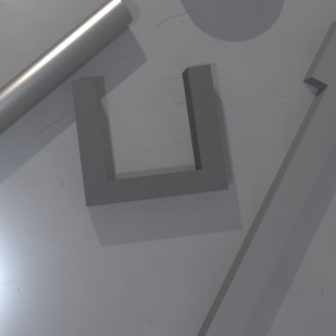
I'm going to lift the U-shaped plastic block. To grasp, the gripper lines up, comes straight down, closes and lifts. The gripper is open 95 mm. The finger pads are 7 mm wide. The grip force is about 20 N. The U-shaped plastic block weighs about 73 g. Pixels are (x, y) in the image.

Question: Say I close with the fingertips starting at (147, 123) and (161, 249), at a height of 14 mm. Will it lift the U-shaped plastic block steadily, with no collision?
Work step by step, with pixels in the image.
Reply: Way in: clear.
The fingers overlap it by 4 mm from their tips.
Width at the pads: 16 mm
Once gripped, the pads press on it head-on.
Weight: about 73 g
Center of mass: (149, 149), 29 mm horizontally from the middle of where it's gripped
The pads can hold that.
Answer: Yes
